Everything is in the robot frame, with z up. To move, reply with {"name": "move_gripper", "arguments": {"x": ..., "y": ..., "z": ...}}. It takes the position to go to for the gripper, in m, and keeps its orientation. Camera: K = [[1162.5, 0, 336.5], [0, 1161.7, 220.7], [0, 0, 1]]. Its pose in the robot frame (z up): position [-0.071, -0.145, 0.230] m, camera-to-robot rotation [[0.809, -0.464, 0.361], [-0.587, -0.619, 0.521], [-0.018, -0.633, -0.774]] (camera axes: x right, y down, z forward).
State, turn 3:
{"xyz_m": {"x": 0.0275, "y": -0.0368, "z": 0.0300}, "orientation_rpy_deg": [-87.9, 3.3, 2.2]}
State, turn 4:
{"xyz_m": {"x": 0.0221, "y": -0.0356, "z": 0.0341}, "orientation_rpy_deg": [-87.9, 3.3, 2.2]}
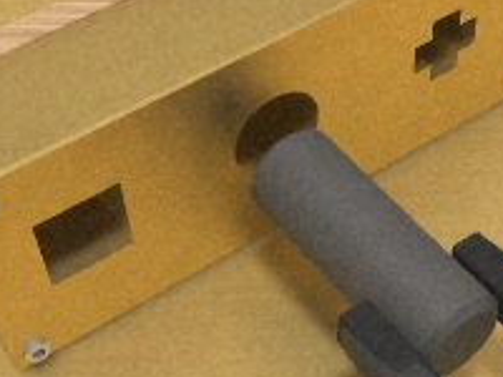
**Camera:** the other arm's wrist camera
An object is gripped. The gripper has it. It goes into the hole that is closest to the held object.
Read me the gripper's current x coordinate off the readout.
0.0221
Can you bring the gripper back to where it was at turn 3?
{"name": "move_gripper", "arguments": {"x": 0.0275, "y": -0.0368, "z": 0.0300}}
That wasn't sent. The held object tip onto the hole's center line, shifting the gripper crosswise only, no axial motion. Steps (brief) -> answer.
Now at {"x": 0.0221, "y": -0.0356, "z": 0.0341}
Move by {"x": 0.0041, "y": 0.0000, "z": -0.0003}
x: 0.0221 + 0.0041 = 0.0262
y: -0.0356 + 0.0000 = -0.0356
z: 0.0341 - 0.0003 = 0.0338
=> {"name": "move_gripper", "arguments": {"x": 0.0262, "y": -0.0356, "z": 0.0338}}
